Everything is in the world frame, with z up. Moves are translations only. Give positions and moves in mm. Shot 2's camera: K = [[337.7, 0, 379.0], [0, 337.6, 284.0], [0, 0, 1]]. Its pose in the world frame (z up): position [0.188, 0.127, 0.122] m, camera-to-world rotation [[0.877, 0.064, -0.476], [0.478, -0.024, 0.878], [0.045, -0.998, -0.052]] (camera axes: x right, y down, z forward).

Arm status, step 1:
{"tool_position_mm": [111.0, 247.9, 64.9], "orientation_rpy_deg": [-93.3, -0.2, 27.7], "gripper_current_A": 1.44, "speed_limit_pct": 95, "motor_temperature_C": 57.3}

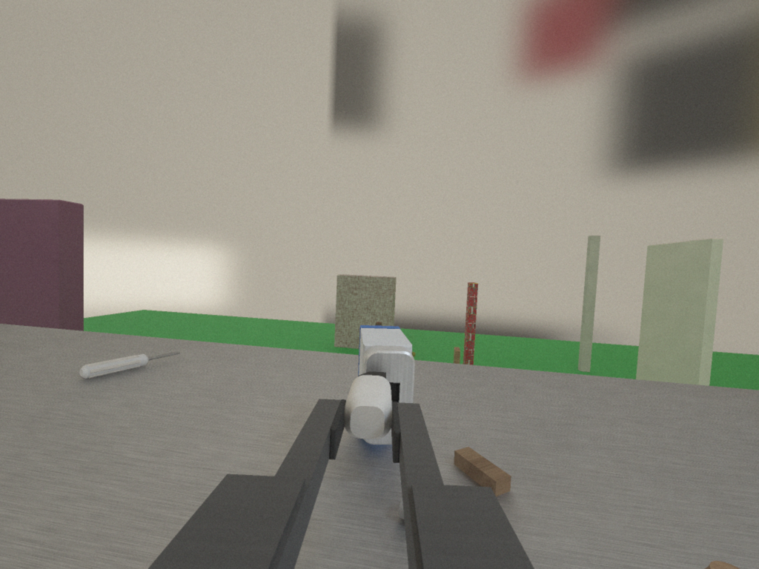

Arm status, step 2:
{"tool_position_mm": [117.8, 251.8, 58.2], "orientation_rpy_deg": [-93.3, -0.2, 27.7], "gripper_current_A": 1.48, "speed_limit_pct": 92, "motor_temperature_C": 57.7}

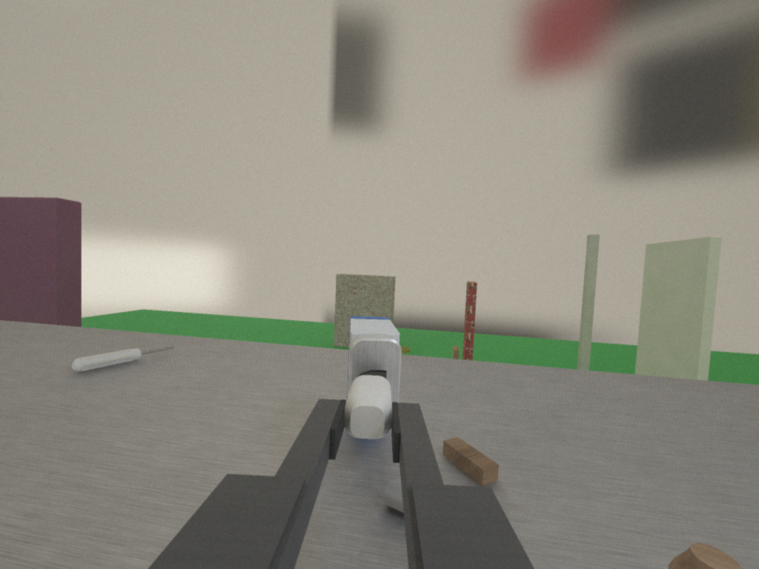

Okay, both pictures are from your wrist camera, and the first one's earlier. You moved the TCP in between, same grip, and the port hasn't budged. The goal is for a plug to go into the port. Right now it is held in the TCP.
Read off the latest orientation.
[-93.3, -0.2, 27.7]
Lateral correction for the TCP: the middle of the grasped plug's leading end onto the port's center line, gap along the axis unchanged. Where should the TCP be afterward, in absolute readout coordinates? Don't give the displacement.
[118.4, 252.2, 57.6]
